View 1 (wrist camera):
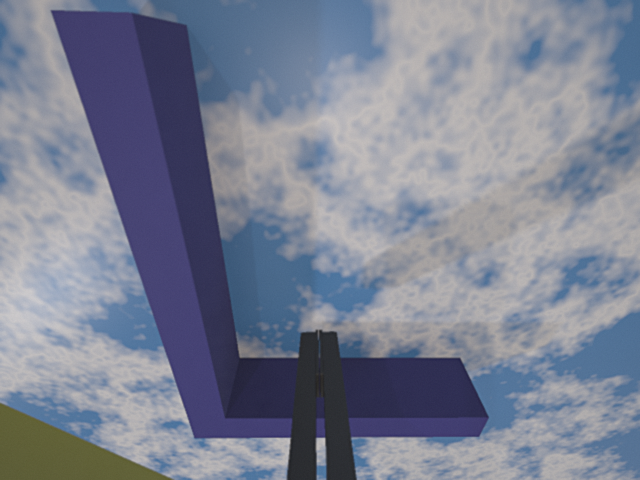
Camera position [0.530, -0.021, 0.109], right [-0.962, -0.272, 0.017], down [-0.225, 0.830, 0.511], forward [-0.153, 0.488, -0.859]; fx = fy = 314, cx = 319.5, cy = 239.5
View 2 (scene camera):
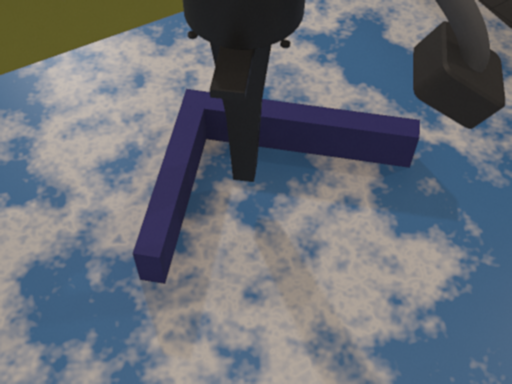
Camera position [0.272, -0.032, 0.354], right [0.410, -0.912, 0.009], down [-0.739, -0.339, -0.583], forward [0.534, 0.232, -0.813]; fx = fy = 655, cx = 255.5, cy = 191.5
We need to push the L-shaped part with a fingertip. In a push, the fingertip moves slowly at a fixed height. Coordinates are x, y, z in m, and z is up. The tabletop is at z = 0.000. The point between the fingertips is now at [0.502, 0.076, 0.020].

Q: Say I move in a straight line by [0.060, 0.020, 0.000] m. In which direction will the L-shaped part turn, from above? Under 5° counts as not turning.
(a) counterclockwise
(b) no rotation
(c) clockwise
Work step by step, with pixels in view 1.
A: The push goes from [319, 340] to [166, 348].
In view 1, it goes mostly left.
The center of mass is at [271, 336]. Projected to the push's height, it's at [270, 344].
The push's line passes through the center of mass.
Pushing left, through the center of mass, slides it with almost no turn.
Answer: b
